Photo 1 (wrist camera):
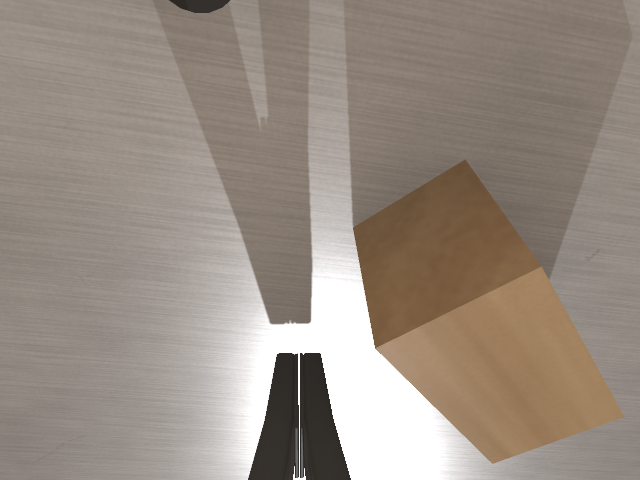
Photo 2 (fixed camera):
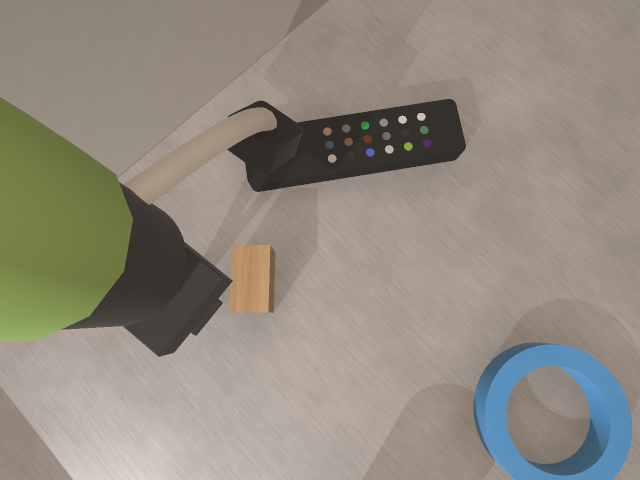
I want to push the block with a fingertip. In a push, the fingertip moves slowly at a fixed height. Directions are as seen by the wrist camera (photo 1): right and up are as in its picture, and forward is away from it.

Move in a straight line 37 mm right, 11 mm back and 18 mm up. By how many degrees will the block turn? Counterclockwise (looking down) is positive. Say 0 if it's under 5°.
6
